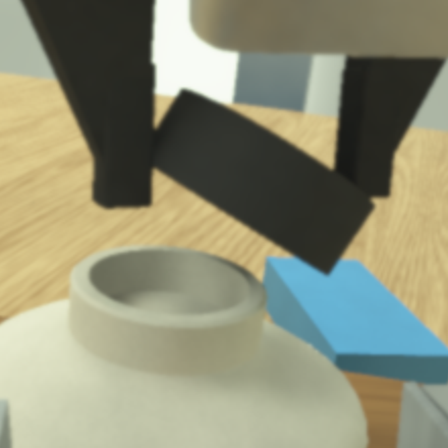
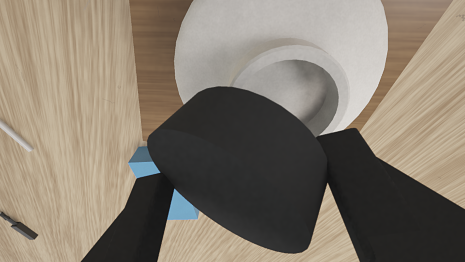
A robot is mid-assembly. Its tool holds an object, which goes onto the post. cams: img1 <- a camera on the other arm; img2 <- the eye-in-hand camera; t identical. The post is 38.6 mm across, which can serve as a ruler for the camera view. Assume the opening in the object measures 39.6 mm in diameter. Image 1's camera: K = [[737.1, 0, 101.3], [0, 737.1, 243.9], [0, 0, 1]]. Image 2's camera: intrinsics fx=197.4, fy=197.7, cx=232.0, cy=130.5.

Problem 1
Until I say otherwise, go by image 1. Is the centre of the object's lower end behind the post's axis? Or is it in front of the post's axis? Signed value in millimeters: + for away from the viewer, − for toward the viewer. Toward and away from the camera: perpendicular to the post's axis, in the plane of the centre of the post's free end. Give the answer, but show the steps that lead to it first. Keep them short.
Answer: Image 1: leading end at (230, 215), post at (168, 278)
Image 2: leading end at (247, 152), post at (285, 110)
Let g be the gap along the axis, d the offset away from image 1's camera, and s the offset to the right in image 1
s ≈ 10.8 mm
In image 1 it looks 13.9 mm out along the axis: 0.92 g + 0.39 d - 0.02 s = 13.9
In image 2 it looks -14.2 mm across the axis (right is positive): -0.53 d - 0.85 s = -14.2
Solving: g = 11.3 mm, d = 9.5 mm
Answer: +9.5
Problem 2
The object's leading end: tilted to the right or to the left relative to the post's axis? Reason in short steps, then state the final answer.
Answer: Leading end at (230, 215)
10 mm back along its center line: (258, 173)
If it were straight, that would be at (237, 167)
The difference has a component of 22.6 px to the right
At about 5.14 px/mm, that's 22.6 / 5.14 = 4.4 mm
Its rear end leans asin(4.4 / 10) = 26° that way, so its leading end points to the left
Answer: left
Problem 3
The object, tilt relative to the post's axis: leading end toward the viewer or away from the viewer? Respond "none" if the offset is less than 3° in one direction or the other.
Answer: toward
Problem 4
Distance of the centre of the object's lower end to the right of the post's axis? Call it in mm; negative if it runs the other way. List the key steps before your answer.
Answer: Leading end at (230, 215), post at (168, 278)
Gap along the axis ≈ 11.3 mm
Pushed straight on, it lands at (224, 267)
Its miss has a component of 54.2 px to the right
Scale that way ≈ 5.01 px/mm
Offset = 54.2 / 5.01 = 10.8 mm
Answer: +10.8
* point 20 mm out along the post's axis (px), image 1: (178, 180)
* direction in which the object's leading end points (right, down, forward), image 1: [-0.53, 0.84, 0.14]
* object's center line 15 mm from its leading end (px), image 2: (219, 195)
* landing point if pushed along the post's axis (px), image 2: (246, 130)
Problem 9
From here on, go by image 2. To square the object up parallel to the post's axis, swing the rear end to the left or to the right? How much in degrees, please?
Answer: right, 30°
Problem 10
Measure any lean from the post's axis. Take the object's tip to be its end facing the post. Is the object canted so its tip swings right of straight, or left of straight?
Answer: Right
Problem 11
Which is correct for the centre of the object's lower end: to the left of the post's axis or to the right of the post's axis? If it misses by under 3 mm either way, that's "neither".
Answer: left
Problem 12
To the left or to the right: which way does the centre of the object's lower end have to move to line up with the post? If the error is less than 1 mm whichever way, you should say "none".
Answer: right
